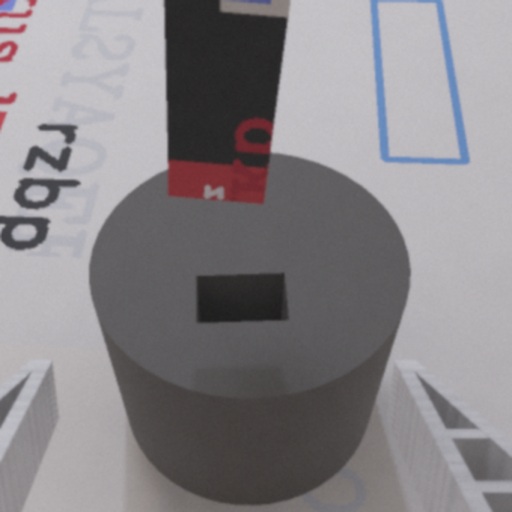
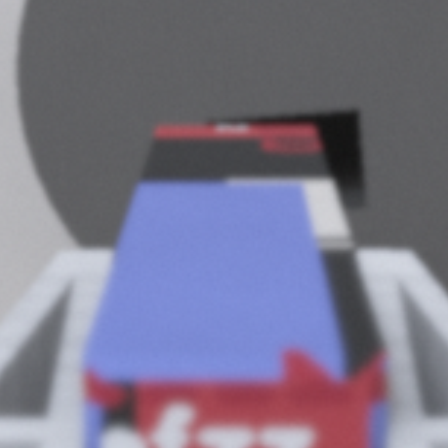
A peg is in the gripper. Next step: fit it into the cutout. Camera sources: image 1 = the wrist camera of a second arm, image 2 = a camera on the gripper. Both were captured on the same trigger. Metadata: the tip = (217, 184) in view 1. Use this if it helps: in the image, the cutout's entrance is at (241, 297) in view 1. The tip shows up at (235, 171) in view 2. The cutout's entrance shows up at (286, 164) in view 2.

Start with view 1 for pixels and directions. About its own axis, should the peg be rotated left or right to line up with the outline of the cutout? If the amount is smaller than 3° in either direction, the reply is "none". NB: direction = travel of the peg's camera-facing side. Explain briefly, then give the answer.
Across its tip, its midline runs from (177, 180) to (258, 187)
Matched to the cutout, that would run from (177, 183) to (258, 185)
So it's rolled about 5° left
=> Right
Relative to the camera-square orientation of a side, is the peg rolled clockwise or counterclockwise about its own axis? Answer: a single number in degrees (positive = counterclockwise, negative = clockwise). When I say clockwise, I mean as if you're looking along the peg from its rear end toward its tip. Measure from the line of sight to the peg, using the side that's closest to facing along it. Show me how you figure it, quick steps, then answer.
Across its tip, its midline runs from (177, 180) to (258, 187)
Square to the camera, that would run from (177, 181) to (258, 186)
So it's rolled about 2° clockwise
=> -2
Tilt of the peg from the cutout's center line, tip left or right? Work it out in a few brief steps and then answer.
Tip at (217, 184)
30 mm back along its center line: (225, 46)
If it were straight, that would be at (211, 46)
The difference has a component of 13.9 px right
At about 6.1 px/mm, that's 13.9 / 6.1 = 2.3 mm
Its rear end leans asin(2.3 / 30) = 4° that way, so its tip points left
=> Left
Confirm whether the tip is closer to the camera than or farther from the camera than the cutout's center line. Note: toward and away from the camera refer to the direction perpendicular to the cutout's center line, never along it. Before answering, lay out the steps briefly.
Tip at (217, 184), cutout at (241, 297)
Gap along the axis ≈ 31.0 mm
Pushed straight in, it lands at (222, 282)
Its miss has a component of 15.7 px farther from the camera
Scale that way ≈ 3.33 px/mm
Offset = 15.7 / 3.33 = 4.7 mm
=> Farther
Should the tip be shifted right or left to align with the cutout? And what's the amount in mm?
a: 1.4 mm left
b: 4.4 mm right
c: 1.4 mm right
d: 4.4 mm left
b
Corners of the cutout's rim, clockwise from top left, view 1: (196, 275), (284, 272), (289, 320), (196, 323)
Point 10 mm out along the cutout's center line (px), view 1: (241, 269)
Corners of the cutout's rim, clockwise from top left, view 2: (206, 121), (359, 109), (367, 208), (215, 219)
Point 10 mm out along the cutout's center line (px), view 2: (283, 177)
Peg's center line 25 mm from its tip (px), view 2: (235, 209)
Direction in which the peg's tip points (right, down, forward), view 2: [0.00, -0.20, 0.98]
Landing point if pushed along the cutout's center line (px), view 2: (252, 133)
